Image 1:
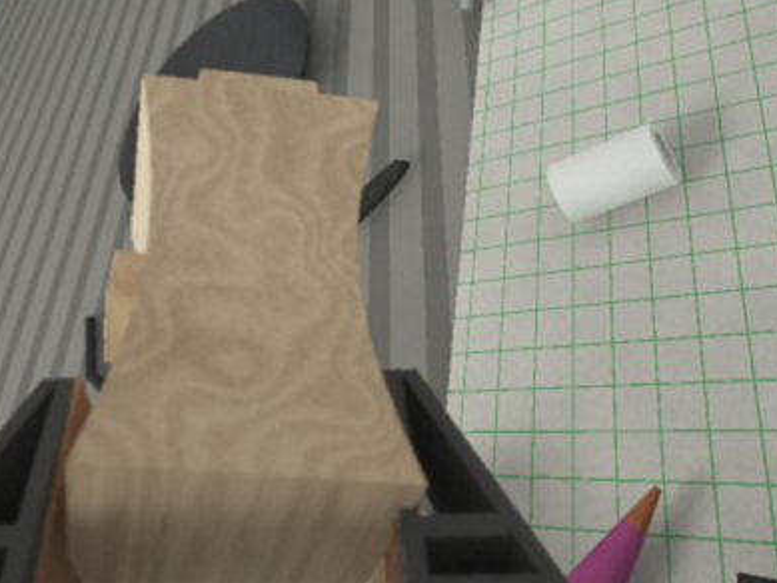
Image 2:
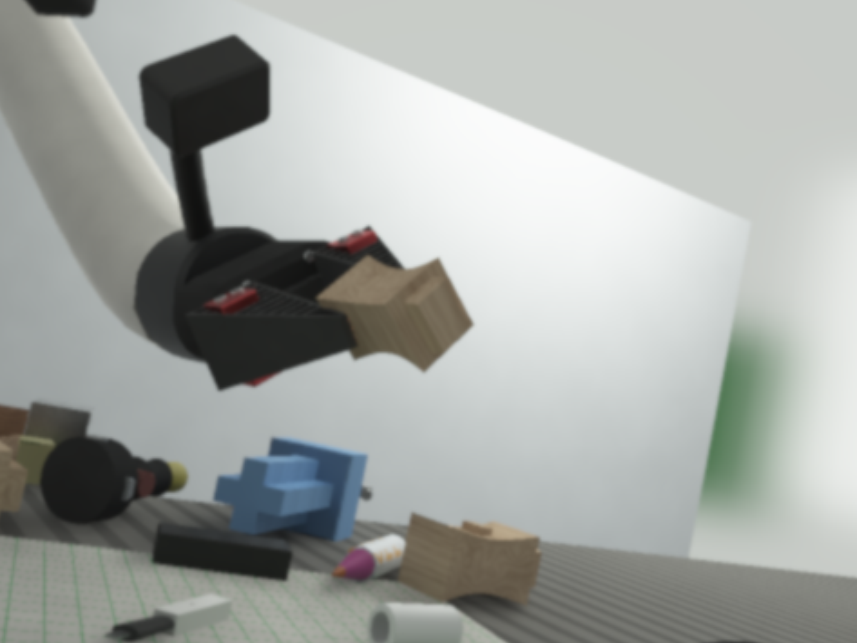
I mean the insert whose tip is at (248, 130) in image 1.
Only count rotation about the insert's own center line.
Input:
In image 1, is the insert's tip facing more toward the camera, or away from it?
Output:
away

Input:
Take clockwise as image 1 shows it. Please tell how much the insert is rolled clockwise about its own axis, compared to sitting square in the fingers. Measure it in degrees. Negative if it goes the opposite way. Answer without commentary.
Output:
11

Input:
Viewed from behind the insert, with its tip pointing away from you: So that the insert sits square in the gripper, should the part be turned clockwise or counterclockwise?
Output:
counterclockwise
